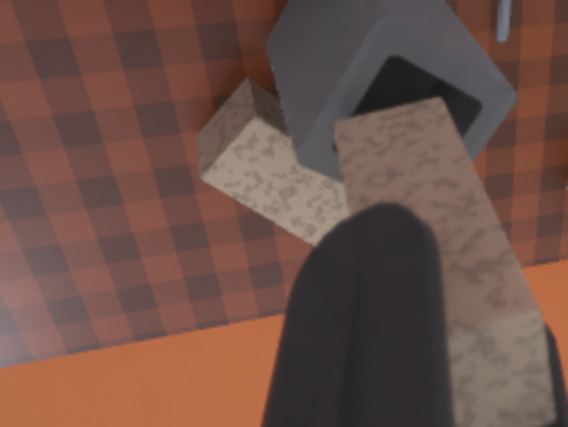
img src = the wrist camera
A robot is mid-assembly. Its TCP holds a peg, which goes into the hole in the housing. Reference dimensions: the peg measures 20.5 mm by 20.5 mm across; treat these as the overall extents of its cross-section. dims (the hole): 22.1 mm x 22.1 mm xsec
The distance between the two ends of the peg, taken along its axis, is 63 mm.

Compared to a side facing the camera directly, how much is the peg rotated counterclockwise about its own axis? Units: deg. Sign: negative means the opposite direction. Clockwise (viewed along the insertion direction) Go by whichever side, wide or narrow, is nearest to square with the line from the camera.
-3
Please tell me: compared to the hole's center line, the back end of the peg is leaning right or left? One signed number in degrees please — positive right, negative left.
-4
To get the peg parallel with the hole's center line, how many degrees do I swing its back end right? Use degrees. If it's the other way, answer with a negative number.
4
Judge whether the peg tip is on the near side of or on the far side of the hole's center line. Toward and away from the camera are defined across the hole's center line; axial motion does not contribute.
Far side
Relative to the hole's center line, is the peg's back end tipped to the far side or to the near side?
Near side
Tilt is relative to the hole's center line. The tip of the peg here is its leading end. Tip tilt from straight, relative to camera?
5° away from the camera.
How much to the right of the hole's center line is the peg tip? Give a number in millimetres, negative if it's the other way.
-4.2
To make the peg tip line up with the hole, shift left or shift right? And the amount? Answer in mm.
4.2 mm right
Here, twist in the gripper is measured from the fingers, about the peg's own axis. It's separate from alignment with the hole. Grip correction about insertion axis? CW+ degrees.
-29°
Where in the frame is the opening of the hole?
(408, 127)
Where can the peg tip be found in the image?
(399, 158)
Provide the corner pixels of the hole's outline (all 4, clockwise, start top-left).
(391, 51), (486, 104), (424, 192), (329, 150)
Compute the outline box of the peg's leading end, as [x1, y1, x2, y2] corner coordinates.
[331, 96, 460, 215]
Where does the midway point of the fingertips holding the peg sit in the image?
(431, 269)
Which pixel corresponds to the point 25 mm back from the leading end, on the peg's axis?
(421, 229)
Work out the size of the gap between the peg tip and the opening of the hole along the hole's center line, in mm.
3.6
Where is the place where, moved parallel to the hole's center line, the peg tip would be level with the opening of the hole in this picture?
(394, 148)
